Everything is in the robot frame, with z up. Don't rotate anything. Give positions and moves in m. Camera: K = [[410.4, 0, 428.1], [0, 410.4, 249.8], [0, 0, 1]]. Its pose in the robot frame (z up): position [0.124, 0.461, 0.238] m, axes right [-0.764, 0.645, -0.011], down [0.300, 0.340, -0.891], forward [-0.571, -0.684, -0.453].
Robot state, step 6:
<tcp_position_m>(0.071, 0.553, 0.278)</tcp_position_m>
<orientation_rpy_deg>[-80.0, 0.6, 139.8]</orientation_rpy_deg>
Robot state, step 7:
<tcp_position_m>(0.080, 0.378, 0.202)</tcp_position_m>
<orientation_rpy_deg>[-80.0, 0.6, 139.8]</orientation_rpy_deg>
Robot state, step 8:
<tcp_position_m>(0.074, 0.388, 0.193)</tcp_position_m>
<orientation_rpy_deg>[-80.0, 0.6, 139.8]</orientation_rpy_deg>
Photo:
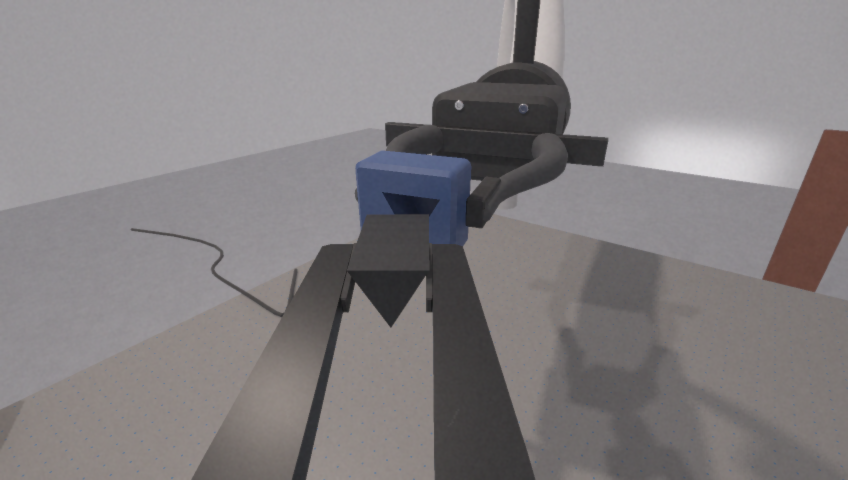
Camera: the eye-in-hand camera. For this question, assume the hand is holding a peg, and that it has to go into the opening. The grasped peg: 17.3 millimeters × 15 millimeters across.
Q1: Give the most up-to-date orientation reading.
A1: [-80.0, 0.6, 139.8]
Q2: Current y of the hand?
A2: 0.388 m
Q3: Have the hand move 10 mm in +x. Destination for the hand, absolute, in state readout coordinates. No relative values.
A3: (0.084, 0.388, 0.193)
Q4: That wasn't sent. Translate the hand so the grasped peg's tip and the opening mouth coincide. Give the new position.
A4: (0.063, 0.380, 0.193)
